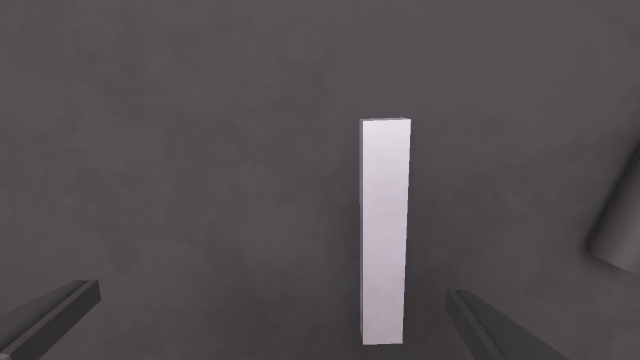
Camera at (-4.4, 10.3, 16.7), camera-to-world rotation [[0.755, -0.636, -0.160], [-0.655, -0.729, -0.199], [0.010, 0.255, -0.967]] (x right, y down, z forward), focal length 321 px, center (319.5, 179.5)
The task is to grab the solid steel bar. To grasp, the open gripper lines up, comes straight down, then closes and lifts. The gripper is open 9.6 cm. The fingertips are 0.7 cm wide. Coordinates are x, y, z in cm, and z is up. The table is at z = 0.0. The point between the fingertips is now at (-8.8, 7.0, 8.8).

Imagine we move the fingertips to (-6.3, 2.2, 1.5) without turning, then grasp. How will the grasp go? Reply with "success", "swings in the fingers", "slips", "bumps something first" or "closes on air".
closes on air

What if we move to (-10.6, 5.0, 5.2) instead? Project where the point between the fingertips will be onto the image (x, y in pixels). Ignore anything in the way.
(287, 298)

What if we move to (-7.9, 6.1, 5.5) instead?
(318, 242)

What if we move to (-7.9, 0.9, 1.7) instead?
(382, 279)

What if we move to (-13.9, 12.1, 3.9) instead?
(117, 215)

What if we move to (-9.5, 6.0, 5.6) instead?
(288, 271)

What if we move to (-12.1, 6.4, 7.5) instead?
(221, 340)

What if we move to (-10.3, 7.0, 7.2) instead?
(247, 291)
